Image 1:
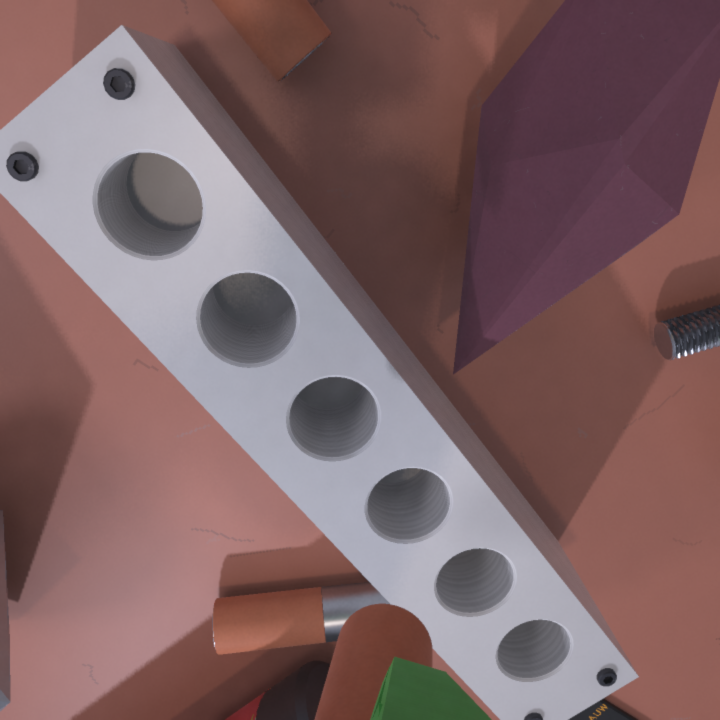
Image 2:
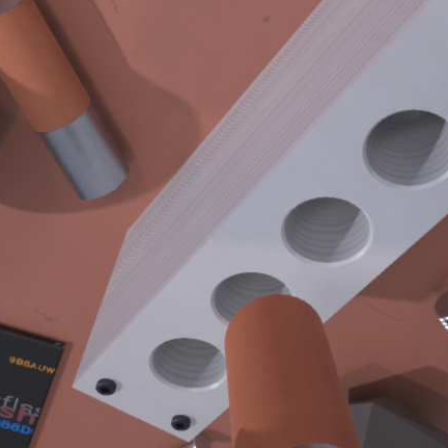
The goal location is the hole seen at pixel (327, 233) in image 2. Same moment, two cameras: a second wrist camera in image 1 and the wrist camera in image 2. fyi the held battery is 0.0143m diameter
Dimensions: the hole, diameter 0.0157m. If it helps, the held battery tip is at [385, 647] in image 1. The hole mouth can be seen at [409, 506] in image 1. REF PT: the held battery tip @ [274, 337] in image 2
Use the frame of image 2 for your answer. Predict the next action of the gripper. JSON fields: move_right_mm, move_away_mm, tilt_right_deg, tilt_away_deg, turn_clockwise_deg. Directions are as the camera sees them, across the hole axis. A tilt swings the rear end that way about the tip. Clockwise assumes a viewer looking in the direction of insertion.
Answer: {"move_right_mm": 7.7, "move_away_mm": 6.2, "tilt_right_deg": -10, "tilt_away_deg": 16, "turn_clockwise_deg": 0}
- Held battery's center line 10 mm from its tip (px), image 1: [379, 686]
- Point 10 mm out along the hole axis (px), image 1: [418, 538]
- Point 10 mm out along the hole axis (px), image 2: [327, 273]
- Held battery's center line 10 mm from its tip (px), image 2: [283, 383]
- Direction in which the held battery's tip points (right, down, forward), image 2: [-0.15, -0.24, 0.96]
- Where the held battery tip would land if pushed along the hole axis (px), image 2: [285, 204]
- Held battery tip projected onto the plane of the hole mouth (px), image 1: [365, 533]
